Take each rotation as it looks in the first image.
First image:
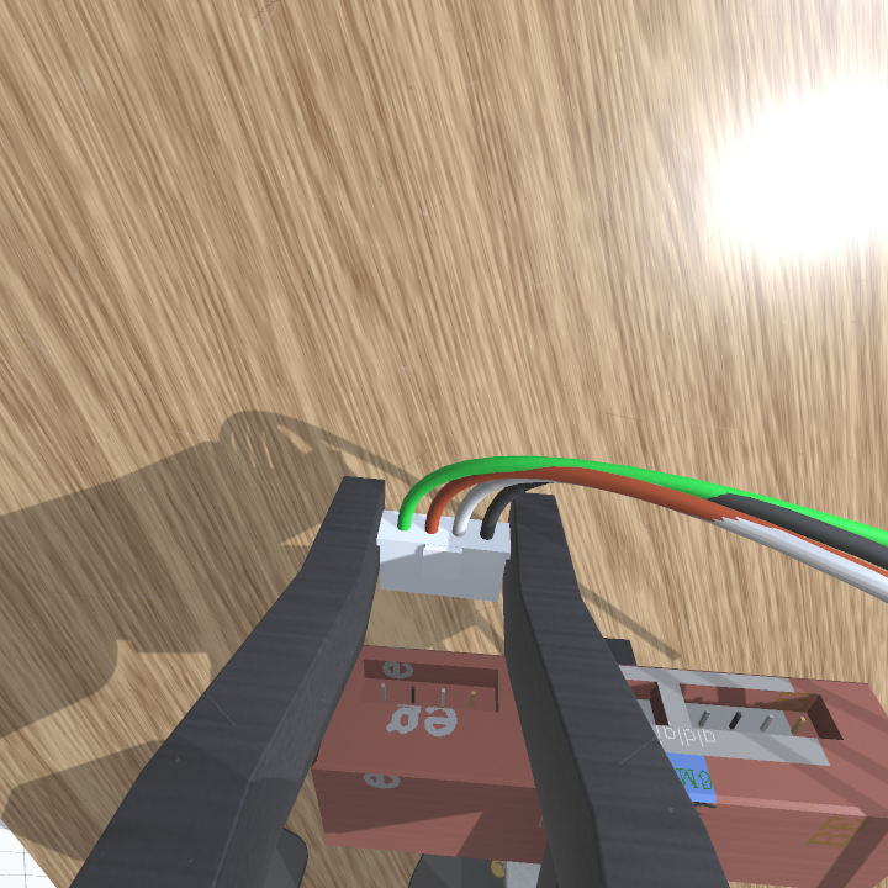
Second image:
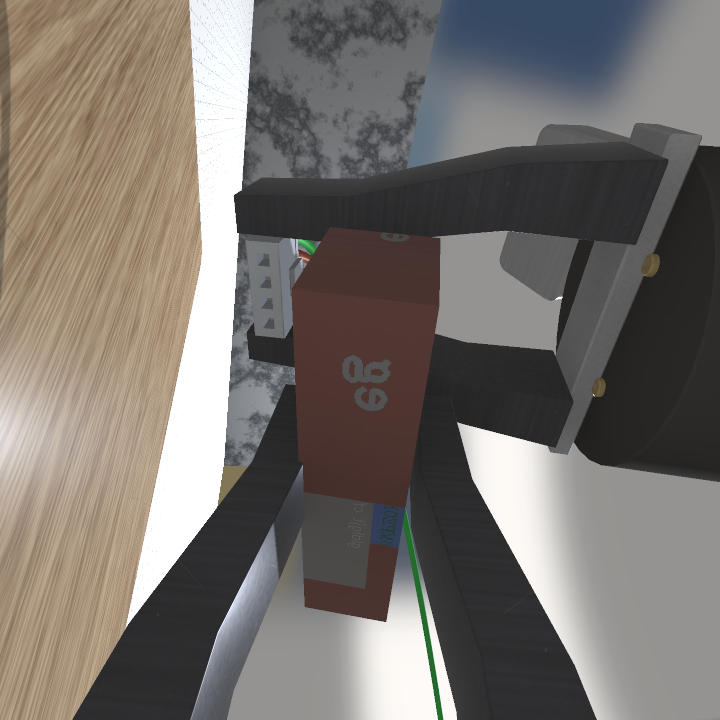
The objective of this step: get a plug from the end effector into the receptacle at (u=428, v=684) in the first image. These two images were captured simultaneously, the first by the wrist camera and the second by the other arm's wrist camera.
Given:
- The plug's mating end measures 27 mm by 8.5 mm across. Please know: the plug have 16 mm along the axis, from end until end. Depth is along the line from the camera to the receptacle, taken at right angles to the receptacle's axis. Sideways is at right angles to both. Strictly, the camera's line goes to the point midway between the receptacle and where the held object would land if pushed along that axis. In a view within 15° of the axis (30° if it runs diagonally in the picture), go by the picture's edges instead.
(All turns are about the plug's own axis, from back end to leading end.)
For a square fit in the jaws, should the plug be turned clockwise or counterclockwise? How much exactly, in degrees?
1° counterclockwise
